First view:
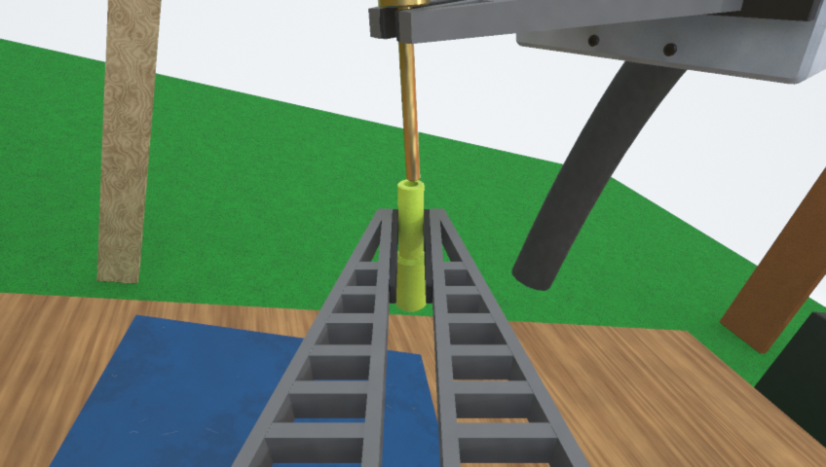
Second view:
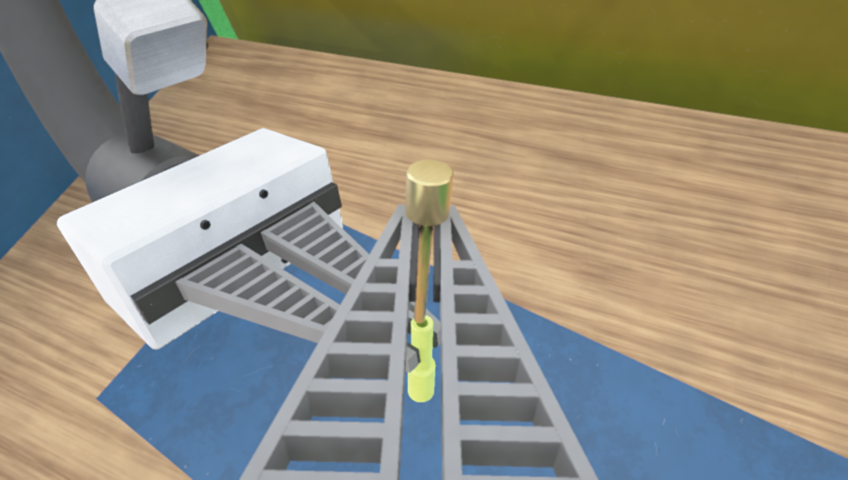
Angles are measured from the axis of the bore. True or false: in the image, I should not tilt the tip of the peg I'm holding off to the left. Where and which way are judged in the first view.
False
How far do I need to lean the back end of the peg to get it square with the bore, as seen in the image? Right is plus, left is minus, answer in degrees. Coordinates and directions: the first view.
3°
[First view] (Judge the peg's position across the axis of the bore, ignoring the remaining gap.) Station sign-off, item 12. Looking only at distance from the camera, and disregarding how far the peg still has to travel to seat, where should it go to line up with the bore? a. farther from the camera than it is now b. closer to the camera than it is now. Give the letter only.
a
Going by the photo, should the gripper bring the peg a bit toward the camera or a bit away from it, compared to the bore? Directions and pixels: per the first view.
A bit away from the camera, 0.8 mm.
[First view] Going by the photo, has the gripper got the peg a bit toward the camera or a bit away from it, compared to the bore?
A bit toward the camera, 0.8 mm.
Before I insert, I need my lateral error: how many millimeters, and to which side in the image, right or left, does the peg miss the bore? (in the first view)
0.7 mm, right
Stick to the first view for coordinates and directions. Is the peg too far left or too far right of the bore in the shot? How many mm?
Right, 0.7 mm
